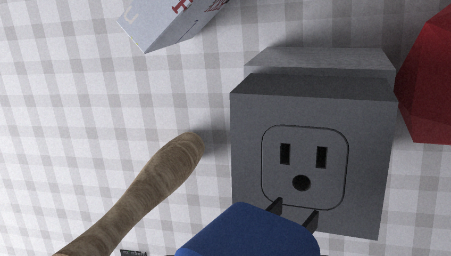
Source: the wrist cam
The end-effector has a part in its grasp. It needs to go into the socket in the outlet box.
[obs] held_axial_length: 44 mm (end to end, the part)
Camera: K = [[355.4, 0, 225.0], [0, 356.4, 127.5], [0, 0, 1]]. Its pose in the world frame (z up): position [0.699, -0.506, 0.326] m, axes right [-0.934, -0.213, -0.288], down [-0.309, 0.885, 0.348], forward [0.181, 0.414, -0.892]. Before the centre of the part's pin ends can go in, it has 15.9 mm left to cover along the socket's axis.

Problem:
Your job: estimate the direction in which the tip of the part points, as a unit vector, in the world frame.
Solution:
[-0.32, -0.11, -0.94]
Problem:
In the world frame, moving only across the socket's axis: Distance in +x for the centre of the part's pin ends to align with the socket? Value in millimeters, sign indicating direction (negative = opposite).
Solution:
3.5
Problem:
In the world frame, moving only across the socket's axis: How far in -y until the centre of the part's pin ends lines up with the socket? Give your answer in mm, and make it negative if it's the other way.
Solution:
12.0
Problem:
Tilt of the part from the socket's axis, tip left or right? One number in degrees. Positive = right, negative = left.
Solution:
20
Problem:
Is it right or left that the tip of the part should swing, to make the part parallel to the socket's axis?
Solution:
Left
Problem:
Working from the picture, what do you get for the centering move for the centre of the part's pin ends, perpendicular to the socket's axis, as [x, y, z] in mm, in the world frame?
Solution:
[3.5, -12.0, 0.0]
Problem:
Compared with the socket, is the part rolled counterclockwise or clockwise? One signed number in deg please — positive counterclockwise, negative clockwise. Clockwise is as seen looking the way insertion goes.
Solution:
-1
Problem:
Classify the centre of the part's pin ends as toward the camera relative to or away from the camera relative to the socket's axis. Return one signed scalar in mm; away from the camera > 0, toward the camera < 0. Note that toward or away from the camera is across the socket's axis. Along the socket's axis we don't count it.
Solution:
12.4
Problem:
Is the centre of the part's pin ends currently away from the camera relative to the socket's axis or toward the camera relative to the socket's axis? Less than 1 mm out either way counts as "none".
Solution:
Away
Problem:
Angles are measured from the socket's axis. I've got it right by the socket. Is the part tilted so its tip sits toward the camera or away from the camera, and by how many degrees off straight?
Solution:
Tip toward the camera, 4°
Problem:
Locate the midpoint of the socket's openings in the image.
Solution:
(302,168)
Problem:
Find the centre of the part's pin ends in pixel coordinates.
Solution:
(297,224)
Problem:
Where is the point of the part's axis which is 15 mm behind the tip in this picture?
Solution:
(274,249)
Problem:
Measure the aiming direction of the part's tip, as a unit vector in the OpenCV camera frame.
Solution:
[0.60, -0.32, 0.74]
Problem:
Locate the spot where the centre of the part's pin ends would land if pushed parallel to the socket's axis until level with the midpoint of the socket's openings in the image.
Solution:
(301,198)
